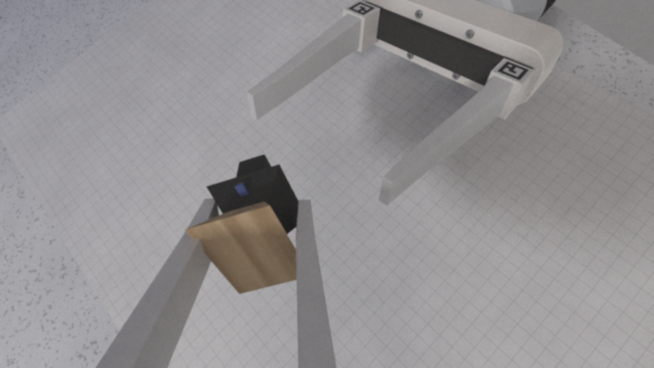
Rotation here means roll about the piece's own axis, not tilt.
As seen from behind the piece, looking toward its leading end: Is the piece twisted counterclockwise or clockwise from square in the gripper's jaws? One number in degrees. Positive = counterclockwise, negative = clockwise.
20
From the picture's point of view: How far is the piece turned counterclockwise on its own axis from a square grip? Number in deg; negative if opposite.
20
